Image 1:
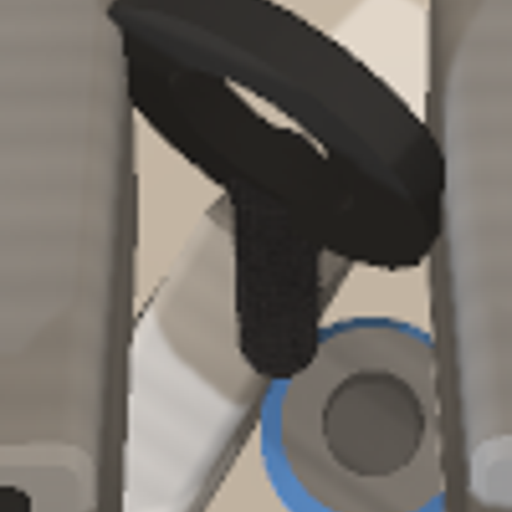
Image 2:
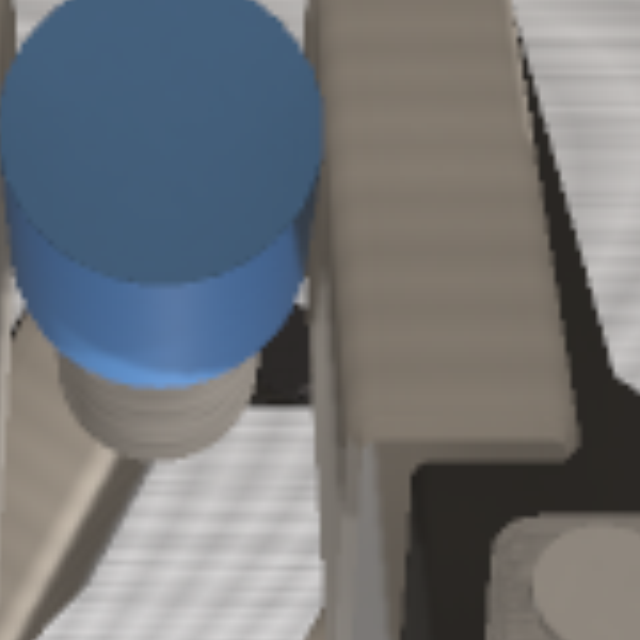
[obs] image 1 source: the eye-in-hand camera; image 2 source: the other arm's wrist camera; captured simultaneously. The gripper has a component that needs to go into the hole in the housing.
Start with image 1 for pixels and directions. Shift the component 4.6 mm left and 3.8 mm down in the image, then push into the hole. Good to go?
No. That move goes the wrong way. Swing the component's rear end 16° down in the image, pivoting on its tip. Move the component 4.6 mm right and 3.8 mm down in the image. Then guide it straight in.
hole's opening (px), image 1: (373, 423)
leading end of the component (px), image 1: (278, 340)
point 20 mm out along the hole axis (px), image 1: (377, 410)
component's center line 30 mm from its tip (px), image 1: (276, 87)
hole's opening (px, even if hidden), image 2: (157, 359)
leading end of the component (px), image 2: (288, 347)
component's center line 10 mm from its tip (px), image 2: (305, 359)
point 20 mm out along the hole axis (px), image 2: (155, 478)
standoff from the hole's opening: 0.6 mm
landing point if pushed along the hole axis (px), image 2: (289, 343)
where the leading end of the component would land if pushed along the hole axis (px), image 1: (279, 341)
